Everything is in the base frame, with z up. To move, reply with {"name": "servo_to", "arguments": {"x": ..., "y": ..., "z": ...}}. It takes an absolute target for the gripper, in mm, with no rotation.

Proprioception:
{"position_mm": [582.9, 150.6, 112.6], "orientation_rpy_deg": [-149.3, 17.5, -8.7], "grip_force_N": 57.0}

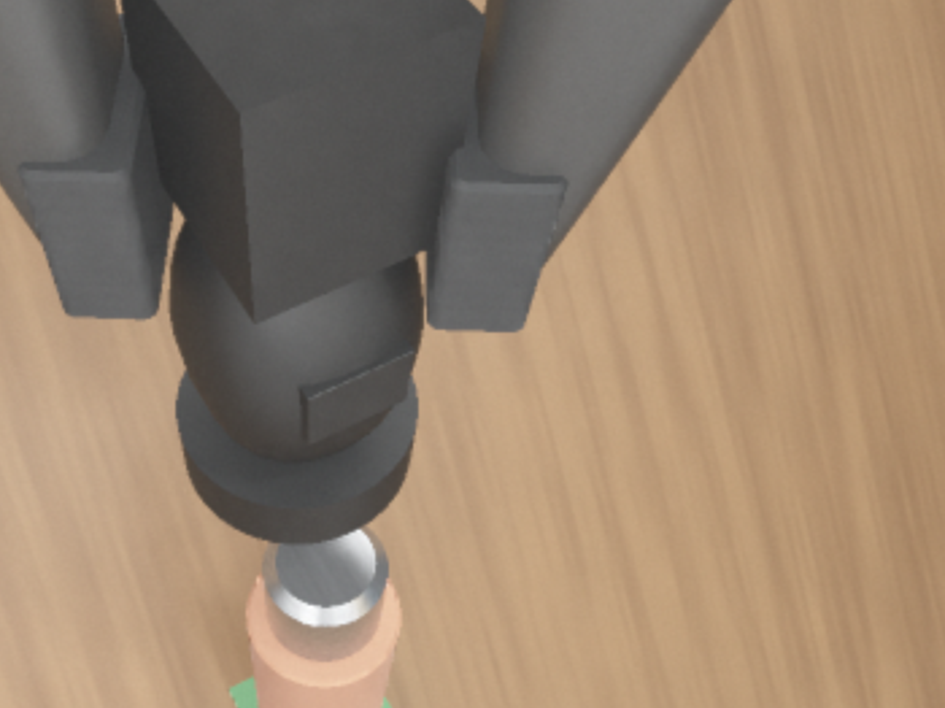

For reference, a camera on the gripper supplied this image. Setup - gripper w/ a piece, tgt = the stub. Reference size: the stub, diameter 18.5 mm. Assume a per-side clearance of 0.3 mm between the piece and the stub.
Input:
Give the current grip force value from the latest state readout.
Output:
57.0 N
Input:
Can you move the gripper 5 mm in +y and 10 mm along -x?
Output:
{"name": "servo_to", "arguments": {"x": 572.9, "y": 155.6, "z": 112.6}}
